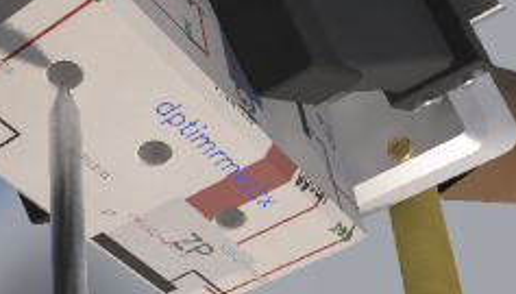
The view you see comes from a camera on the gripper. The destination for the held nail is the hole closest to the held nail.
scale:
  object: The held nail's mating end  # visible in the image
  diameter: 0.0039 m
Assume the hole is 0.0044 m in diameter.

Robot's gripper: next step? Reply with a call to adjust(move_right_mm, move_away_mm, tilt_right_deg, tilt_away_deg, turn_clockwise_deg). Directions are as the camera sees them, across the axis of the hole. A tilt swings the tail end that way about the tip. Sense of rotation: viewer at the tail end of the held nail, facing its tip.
adjust(0.0, 0.0, 1, 0, 0)
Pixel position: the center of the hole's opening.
(63, 75)
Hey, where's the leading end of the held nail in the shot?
(63, 82)
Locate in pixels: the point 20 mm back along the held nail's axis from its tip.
(66, 202)
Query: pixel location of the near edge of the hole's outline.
(62, 62)
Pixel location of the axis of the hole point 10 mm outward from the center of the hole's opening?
(65, 131)
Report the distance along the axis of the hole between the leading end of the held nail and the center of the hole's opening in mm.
1 mm
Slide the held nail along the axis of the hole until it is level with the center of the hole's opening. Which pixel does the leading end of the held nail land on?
(63, 75)
